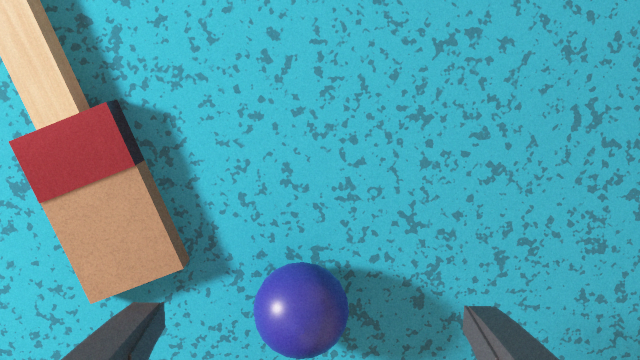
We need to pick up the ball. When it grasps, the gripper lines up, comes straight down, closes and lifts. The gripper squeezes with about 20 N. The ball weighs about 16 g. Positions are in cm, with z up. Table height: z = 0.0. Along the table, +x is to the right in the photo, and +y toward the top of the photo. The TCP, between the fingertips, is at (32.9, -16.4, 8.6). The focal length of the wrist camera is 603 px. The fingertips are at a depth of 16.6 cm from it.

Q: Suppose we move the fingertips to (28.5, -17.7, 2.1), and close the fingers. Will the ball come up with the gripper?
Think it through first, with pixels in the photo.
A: Open fingertips: (95, 277) and (308, 280)
Their height above the table: 2.1 cm
Way in: a finger hits the ball at (309, 301).
Answer: No.
